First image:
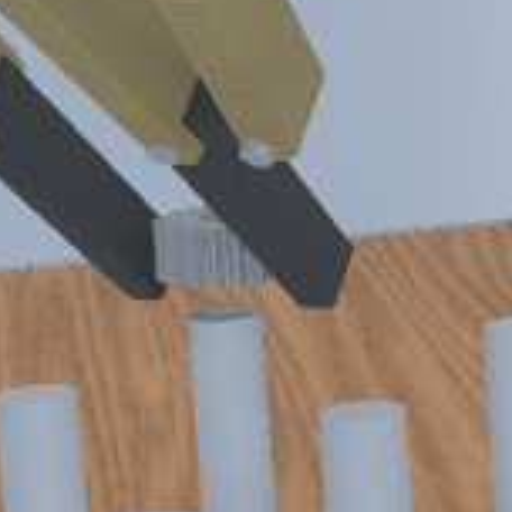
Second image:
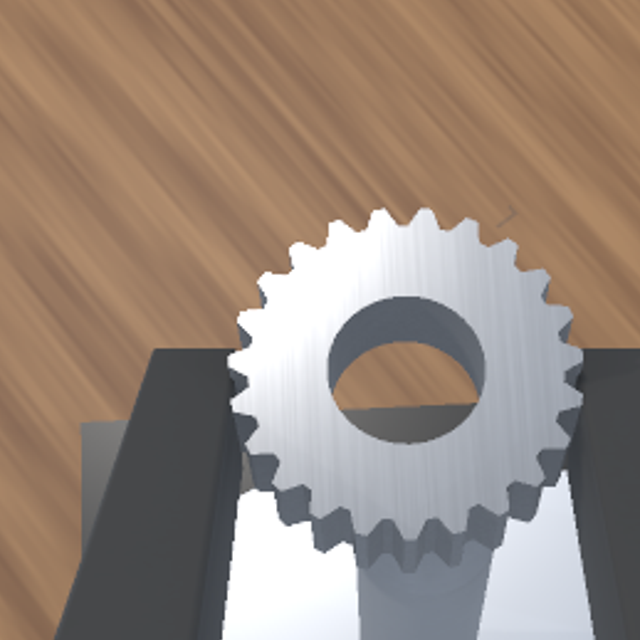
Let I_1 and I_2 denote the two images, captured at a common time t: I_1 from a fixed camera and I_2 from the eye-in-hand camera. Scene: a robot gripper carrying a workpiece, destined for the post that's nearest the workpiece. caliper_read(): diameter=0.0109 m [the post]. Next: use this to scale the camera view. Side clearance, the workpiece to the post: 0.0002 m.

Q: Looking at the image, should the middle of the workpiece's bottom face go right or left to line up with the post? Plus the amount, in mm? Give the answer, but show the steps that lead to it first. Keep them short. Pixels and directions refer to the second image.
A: Leading end at [405, 411], post at [426, 525]
Gap along the axis ≈ 5.0 mm
Pushed straight on, it lands at [404, 433]
Its miss has a component of 25.9 px left
Scale that way ≈ 13.05 px/mm
Offset = 25.9 / 13.05 = 2.0 mm
Answer: Right, 2.0 mm
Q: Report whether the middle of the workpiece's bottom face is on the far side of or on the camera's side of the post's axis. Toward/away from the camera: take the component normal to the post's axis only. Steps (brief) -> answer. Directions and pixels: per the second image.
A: The second image: leading end at [405, 411], post at [426, 525]
The first image: leading end at [239, 270], post at [224, 313]
Let g be the gap along the axis, d the offset away from the second image's camera, and s the offset to the right in the second image
s ≈ -2.0 mm
In the second image it looks 8.4 mm out along the axis: 0.29 g + 0.96 d + 0.02 s = 8.4
In the first image it looks 6.3 mm out along the axis: 0.98 g + 0.16 d - 0.12 s = 6.3
Solving: g = 5.0 mm, d = 7.3 mm
Answer: Far side
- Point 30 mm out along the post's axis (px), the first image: [207, 116]
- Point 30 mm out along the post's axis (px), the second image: [435, 384]
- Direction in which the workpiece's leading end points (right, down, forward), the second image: [-0.01, 0.32, 0.95]
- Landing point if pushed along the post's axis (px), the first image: [242, 302]
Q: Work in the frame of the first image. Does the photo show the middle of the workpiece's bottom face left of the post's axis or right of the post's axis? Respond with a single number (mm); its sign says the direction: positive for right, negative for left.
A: +2.9
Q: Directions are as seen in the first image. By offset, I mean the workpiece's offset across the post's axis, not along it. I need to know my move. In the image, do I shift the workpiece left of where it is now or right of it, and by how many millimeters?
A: Left of it, 2.9 mm
